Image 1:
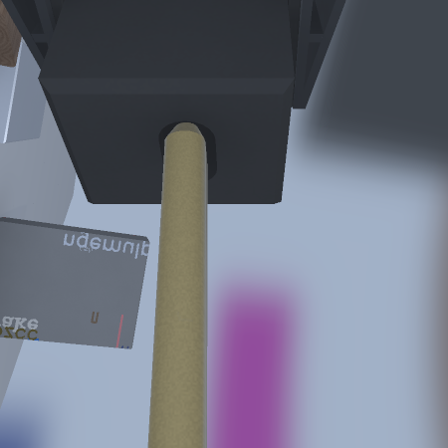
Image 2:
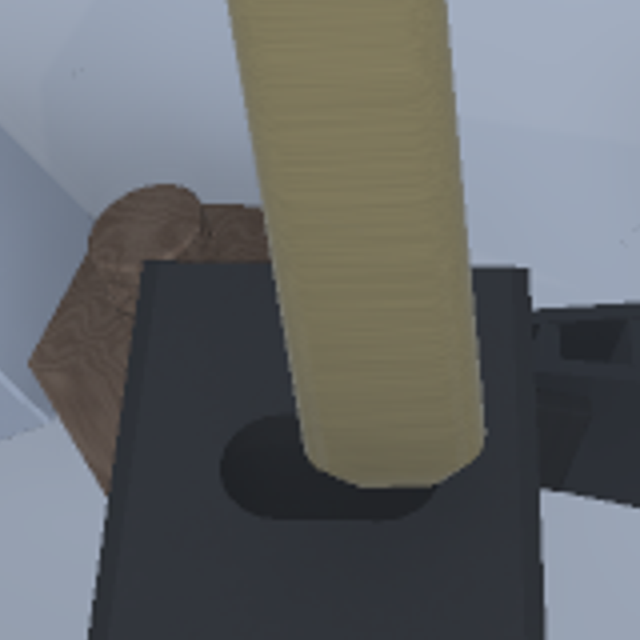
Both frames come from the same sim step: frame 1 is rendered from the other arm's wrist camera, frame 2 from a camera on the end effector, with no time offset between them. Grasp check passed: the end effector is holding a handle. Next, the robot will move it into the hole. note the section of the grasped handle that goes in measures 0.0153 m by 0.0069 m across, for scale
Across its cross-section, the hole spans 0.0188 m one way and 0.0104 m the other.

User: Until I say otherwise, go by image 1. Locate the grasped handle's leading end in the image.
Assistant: [187, 137]

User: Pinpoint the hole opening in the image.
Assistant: [188, 154]

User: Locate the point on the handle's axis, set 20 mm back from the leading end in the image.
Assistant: [184, 239]

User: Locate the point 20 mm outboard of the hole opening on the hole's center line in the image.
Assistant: [181, 248]

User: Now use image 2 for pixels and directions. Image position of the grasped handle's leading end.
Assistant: [398, 465]

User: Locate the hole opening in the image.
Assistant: [330, 466]

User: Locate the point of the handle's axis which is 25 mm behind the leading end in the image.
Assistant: [372, 274]

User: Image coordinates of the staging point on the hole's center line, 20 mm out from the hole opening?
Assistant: [330, 310]

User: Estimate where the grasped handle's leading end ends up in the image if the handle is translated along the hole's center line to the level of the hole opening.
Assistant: [397, 469]

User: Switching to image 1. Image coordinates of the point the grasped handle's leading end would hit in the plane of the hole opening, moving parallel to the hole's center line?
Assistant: [187, 134]

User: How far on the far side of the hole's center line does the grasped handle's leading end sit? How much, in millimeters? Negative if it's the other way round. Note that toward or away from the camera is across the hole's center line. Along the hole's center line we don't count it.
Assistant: -5.7

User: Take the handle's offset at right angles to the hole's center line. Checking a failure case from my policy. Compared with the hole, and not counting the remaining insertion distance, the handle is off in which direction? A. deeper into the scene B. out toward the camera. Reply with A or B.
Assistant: B

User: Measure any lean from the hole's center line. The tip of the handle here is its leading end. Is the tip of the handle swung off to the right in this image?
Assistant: No.

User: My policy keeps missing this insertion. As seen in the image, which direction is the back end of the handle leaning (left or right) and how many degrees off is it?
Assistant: Right, 2 degrees

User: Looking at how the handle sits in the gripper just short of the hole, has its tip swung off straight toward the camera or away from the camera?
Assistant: Its tip has swung 5° toward the camera.

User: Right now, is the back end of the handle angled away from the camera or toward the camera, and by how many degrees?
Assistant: Away from the camera, 5 degrees

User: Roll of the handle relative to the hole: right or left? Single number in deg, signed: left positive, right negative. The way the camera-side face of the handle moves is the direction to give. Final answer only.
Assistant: 0

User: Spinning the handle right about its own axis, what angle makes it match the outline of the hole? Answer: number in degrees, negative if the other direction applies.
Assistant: 0

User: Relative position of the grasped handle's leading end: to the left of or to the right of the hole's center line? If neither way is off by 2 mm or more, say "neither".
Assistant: neither

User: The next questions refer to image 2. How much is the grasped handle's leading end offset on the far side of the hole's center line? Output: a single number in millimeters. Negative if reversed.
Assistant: -0.3
